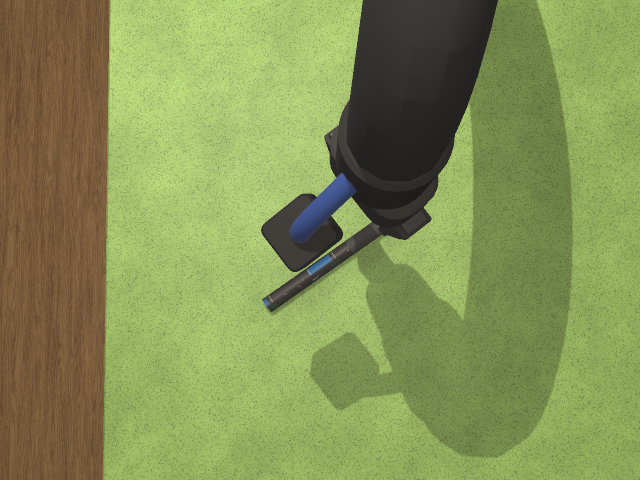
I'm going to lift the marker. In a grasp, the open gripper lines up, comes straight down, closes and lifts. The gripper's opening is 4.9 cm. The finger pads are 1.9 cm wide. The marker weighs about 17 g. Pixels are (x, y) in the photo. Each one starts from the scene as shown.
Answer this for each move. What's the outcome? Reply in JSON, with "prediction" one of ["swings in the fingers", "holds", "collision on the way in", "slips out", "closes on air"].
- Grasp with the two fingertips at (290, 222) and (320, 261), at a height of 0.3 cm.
{"prediction": "collision on the way in"}
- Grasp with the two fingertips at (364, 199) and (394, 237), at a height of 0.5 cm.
{"prediction": "holds"}
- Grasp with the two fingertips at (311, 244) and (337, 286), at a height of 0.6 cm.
{"prediction": "holds"}
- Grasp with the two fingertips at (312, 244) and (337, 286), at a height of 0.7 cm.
{"prediction": "holds"}
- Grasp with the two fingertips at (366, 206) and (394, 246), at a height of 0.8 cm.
{"prediction": "holds"}
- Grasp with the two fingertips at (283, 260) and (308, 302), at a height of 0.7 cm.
{"prediction": "holds"}
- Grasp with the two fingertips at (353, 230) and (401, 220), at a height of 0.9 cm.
{"prediction": "collision on the way in"}
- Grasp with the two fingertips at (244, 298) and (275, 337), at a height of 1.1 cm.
{"prediction": "closes on air"}
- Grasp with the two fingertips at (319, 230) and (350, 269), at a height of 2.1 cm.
{"prediction": "closes on air"}
